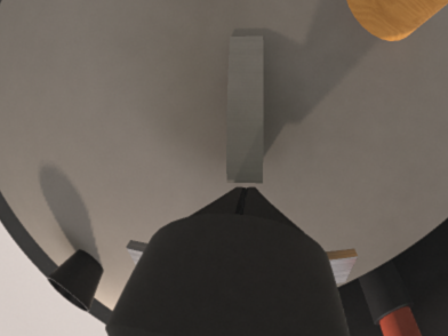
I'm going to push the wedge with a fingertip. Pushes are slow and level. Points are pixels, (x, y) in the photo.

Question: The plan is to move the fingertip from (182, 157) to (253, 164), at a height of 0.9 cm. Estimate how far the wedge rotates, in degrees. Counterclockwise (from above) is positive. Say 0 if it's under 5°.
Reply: 35
